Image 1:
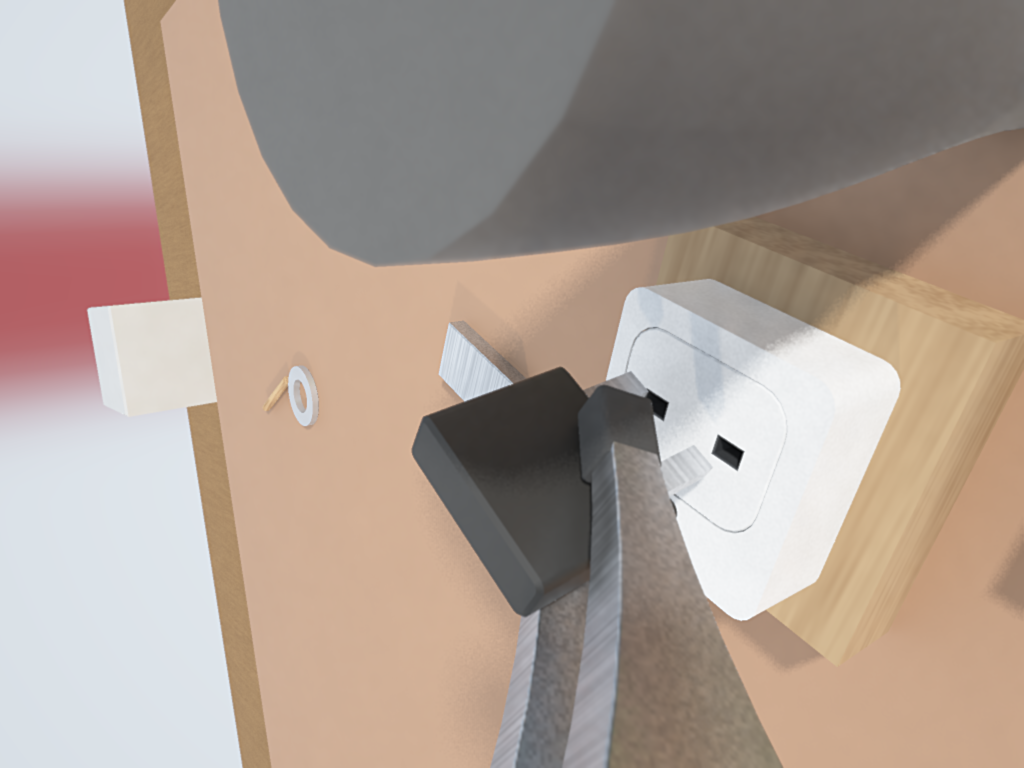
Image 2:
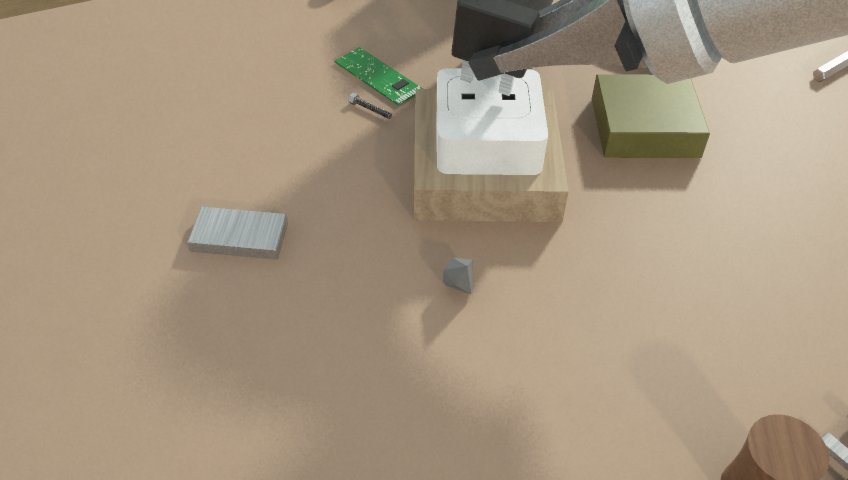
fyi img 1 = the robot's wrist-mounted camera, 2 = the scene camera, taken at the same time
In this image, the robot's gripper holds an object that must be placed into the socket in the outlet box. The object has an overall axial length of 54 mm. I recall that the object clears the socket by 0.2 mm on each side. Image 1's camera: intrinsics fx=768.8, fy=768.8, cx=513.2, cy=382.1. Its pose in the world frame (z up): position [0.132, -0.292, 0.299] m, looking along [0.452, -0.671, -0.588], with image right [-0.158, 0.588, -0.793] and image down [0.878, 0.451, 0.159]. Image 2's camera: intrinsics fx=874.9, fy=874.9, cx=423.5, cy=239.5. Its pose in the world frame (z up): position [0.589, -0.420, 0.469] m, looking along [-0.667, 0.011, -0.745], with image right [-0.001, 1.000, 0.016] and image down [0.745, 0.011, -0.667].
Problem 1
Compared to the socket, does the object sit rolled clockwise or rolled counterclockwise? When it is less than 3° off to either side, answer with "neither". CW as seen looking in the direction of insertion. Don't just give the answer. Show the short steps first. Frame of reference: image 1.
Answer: Across its tip, its midline runs from [629, 375] to [710, 471]
Matched to the socket, that would run from [622, 393] to [719, 454]
So it's rolled about 22° clockwise
Answer: clockwise
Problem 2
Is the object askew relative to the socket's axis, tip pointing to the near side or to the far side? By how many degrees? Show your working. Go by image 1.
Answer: If it were straight, the object would be seen about 44° from end-on
It's seen about 47° from end-on
Its back end leans 47 - 44 = 3° to the far side, so its tip points to the near side
Answer: 3° to the near side
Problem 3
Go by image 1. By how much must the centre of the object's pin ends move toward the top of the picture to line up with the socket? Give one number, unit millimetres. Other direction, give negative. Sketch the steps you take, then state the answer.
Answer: Tip at [668, 422], socket at [689, 427]
Gap along the axis ≈ 5.8 mm
Pushed straight in, it lands at [685, 417]
Its miss has a component of 11.1 px toward the top of the picture
Scale that way ≈ 4.46 px/mm
Offset = 11.1 / 4.46 = 2.5 mm
Answer: -2.5
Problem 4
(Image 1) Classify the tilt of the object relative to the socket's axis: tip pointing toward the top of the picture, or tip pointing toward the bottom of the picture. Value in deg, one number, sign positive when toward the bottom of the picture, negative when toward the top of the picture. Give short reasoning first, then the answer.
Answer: Tip at [668, 422]
50 mm back along its center line: [488, 506]
If it were straight, that would be at [484, 473]
The difference has a component of 32.7 px toward the bottom of the picture
At about 5.47 px/mm, that's 32.7 / 5.47 = 6.0 mm
Its back end leans asin(6.0 / 50) = 7° that way, so its tip points toward the top of the picture
Answer: -7
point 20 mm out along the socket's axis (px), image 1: [627, 445]
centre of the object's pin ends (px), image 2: [485, 86]
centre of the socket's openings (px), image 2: [488, 96]
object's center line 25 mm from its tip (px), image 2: [491, 51]
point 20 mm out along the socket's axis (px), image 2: [491, 66]
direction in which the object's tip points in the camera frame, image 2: [-0.06, 0.57, 0.82]
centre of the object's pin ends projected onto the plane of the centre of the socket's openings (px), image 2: [484, 94]
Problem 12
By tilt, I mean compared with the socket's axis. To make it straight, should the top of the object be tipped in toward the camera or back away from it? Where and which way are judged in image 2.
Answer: It should be tipped 7 degrees back away from the camera.
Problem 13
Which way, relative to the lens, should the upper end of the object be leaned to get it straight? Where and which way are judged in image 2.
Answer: Away from the lens
